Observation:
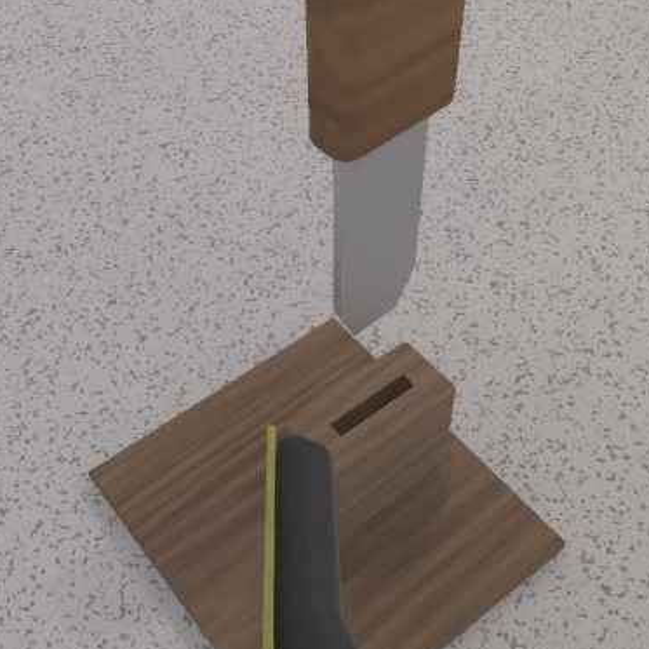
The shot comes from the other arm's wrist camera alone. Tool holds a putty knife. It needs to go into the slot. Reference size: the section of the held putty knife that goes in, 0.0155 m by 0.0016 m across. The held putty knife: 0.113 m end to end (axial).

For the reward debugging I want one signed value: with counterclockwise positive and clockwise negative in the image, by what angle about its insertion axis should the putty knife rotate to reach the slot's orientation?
-2°
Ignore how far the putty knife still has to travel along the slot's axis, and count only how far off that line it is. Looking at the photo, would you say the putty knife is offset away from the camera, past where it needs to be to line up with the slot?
Yes
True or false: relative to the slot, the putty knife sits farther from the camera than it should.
True
